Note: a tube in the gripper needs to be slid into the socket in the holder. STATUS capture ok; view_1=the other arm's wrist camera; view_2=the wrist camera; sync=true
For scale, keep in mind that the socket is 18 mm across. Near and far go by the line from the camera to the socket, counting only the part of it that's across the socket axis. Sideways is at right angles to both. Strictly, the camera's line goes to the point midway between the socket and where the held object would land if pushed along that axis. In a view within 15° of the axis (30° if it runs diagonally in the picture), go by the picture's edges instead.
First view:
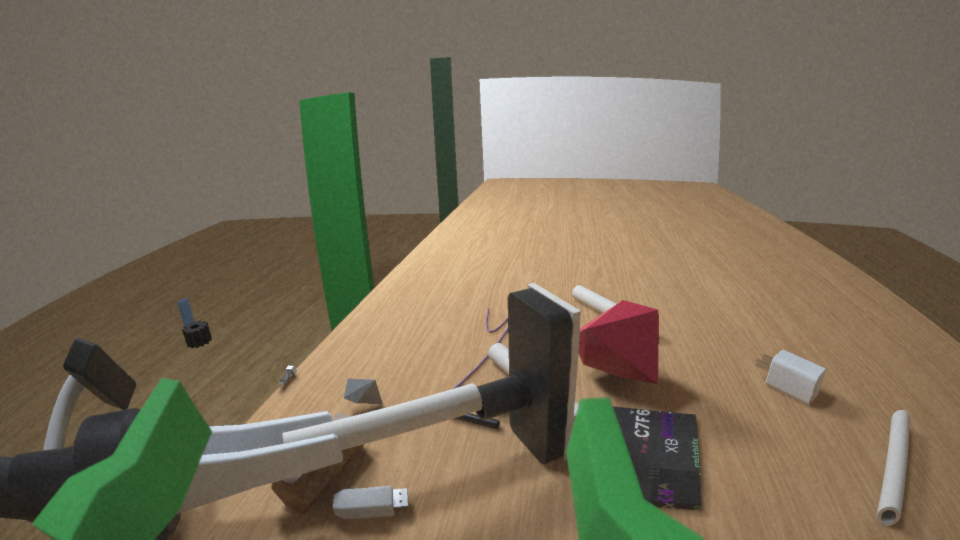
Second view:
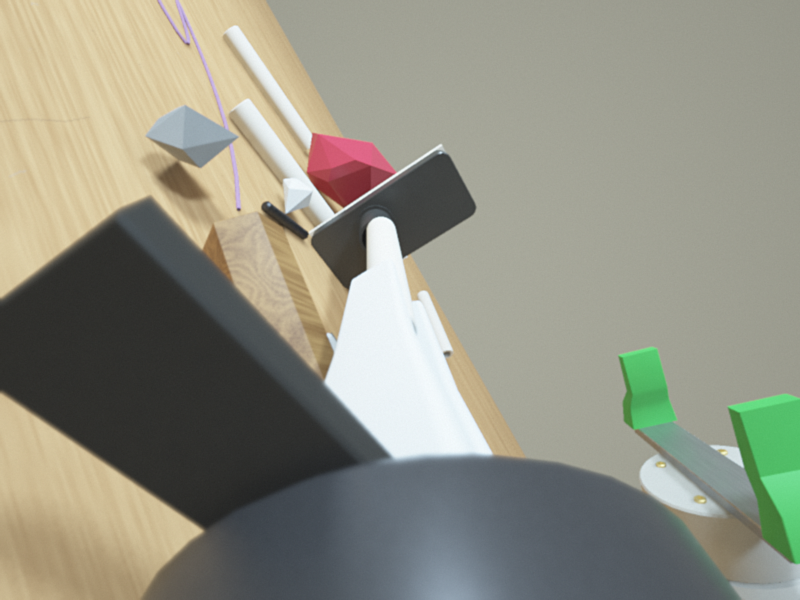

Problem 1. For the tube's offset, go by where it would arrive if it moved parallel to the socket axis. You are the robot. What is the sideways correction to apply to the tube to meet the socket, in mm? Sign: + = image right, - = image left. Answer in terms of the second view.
-2.9 mm

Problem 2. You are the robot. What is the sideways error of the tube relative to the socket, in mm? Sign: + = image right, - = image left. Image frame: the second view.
+2.9 mm

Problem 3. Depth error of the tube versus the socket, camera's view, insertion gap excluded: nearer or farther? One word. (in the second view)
nearer

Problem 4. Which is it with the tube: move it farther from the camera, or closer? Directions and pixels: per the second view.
Move it farther from the camera, 4.0 mm.

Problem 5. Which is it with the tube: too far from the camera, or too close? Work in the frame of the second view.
Too close to the camera, 4.0 mm.
